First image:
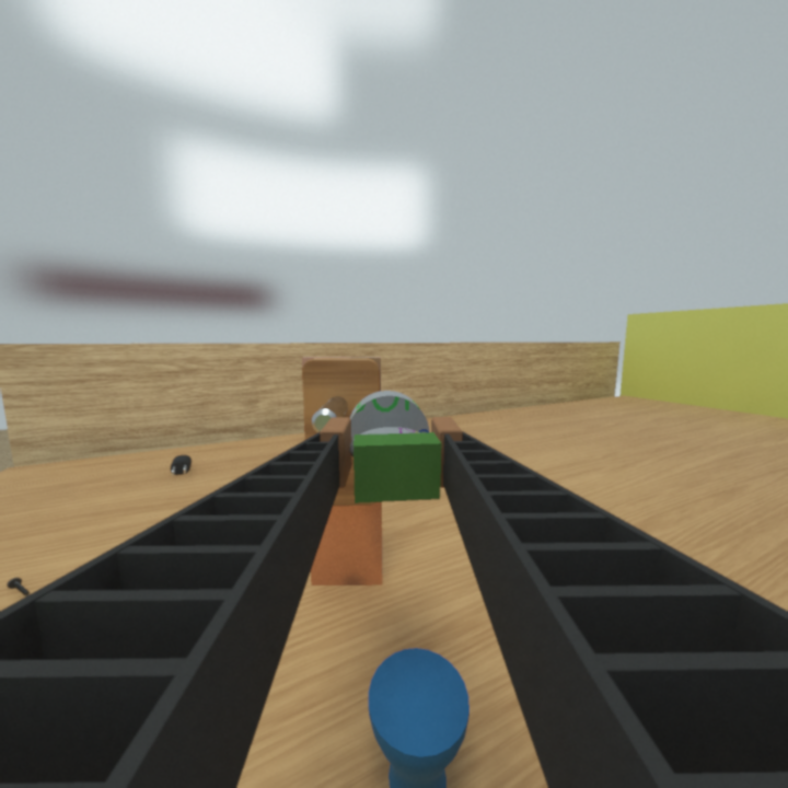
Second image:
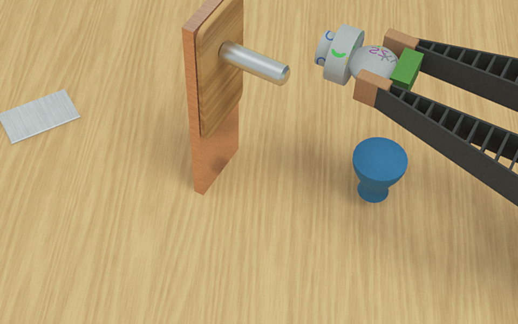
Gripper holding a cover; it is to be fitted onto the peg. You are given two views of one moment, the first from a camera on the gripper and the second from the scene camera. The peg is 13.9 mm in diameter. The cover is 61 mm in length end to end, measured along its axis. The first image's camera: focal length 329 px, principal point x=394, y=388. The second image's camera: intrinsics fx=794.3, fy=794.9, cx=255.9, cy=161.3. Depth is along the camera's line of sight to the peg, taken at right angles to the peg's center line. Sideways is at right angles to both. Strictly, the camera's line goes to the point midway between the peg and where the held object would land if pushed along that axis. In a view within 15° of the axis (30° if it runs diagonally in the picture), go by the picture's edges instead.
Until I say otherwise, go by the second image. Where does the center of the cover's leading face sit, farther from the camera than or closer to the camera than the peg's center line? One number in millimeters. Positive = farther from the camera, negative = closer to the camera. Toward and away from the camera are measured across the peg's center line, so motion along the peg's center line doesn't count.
20.5

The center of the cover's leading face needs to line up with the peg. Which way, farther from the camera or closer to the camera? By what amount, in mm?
20.5 mm closer

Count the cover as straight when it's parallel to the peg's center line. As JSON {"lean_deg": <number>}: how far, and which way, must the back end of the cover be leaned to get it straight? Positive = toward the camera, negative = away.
{"lean_deg": 4}

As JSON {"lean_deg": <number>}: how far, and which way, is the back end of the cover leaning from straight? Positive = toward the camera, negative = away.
{"lean_deg": -4}

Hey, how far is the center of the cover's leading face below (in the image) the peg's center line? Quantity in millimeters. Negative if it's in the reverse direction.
-25.2

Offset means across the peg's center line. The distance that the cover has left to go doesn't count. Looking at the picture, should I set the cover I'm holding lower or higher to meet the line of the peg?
lower

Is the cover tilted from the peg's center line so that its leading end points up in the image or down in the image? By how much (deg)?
3° down

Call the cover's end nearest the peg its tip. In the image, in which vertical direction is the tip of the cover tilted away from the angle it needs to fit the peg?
Down
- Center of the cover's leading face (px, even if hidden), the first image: x=385, y=423
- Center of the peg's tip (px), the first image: x=324, y=423
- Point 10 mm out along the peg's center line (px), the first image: x=319, y=428
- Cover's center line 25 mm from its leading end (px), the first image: x=389, y=438
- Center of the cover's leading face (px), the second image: x=321, y=46
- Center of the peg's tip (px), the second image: x=286, y=77
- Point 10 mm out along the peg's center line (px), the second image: x=301, y=83
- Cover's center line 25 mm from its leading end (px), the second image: x=358, y=60
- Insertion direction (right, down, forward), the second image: [-0.87, -0.41, 0.29]
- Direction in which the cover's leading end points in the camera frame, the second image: [-0.90, -0.36, 0.23]
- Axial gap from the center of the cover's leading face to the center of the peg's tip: 6.9 mm
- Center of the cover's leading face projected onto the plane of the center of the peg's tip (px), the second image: x=311, y=42
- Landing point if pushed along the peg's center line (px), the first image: x=386, y=420
